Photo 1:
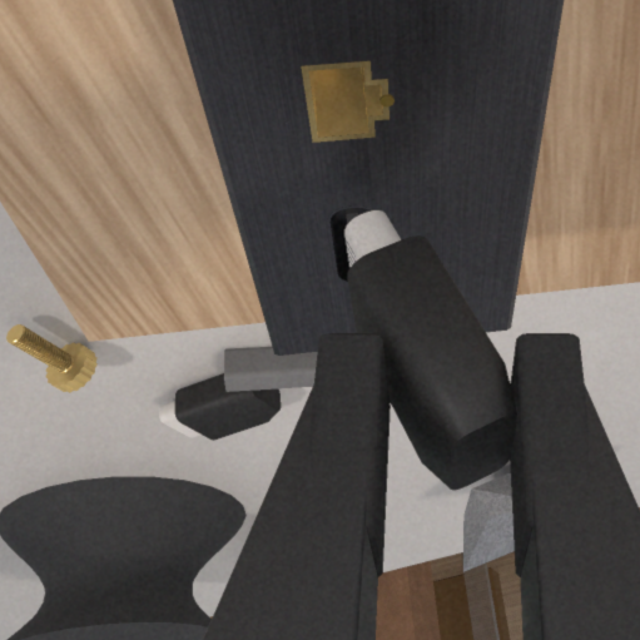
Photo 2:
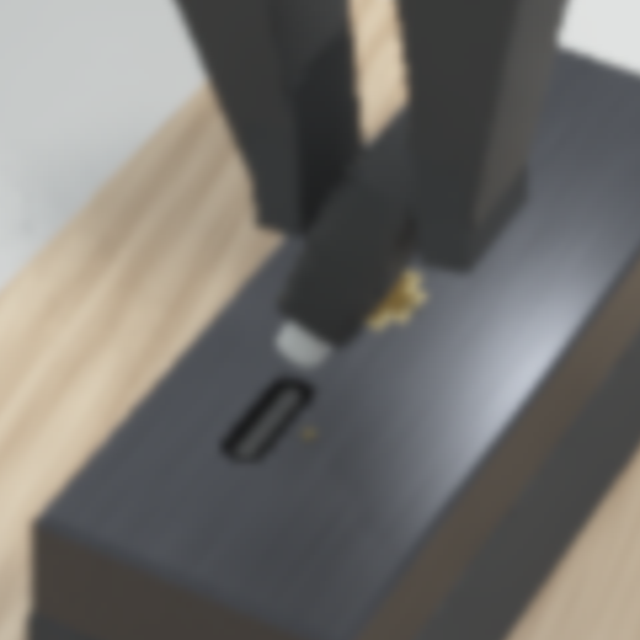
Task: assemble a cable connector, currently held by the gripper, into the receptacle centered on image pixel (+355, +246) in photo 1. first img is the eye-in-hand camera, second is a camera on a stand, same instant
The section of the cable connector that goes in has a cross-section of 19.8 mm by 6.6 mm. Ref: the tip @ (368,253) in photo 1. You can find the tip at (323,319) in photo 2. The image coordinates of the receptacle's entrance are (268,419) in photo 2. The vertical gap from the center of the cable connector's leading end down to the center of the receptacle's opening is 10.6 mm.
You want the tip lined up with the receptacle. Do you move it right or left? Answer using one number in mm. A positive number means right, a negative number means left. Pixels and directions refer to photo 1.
-2.0
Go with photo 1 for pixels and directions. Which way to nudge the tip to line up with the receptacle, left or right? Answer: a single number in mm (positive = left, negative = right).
2.0
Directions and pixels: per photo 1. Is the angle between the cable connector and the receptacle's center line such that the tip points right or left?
Left
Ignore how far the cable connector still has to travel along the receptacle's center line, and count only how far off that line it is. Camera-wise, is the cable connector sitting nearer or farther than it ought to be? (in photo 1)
nearer
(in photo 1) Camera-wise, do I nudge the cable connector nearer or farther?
farther
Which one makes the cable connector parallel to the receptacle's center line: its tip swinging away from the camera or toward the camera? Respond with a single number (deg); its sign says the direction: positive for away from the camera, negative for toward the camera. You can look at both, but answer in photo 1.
1
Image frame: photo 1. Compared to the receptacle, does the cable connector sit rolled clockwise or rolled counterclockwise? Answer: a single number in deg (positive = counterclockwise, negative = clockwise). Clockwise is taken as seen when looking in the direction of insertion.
1
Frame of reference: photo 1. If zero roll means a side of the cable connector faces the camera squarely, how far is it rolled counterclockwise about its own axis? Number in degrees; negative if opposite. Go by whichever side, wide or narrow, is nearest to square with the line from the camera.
-13
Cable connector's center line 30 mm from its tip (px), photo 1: (460,415)
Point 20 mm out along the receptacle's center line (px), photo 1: (365,347)
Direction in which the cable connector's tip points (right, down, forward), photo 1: [-0.46, -0.73, 0.51]
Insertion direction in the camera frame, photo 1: [-0.14, -0.80, 0.58]
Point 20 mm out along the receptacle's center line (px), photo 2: (274,310)
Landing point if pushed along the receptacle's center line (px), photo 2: (319,376)
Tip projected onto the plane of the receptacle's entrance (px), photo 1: (362,200)
